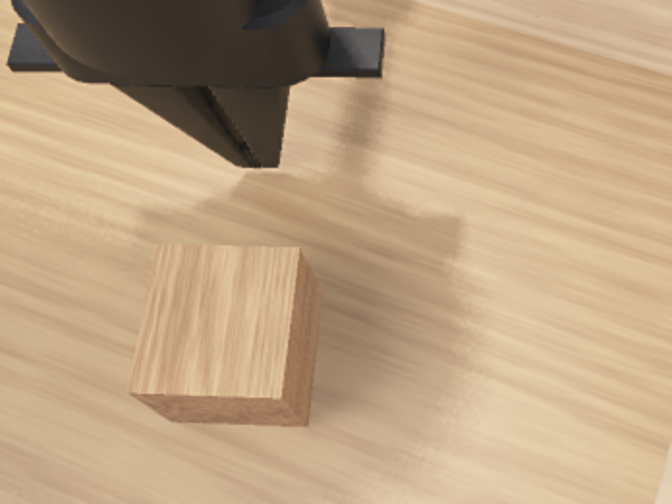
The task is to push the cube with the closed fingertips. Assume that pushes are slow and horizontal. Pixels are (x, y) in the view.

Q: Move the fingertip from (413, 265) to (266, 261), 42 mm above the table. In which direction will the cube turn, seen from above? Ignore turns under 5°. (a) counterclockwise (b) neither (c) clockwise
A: a
